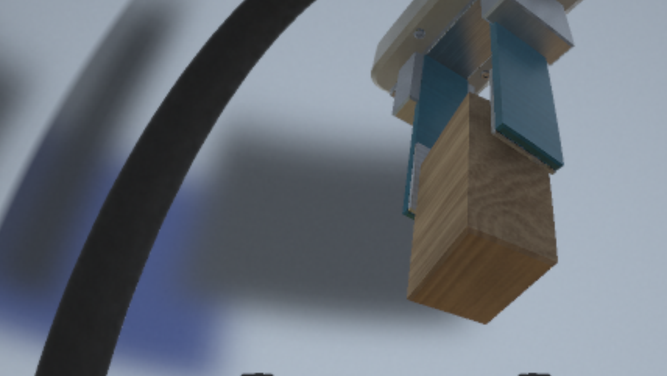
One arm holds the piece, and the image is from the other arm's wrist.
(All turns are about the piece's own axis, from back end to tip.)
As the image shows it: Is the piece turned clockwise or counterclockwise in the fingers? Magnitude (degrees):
Counterclockwise, 10°
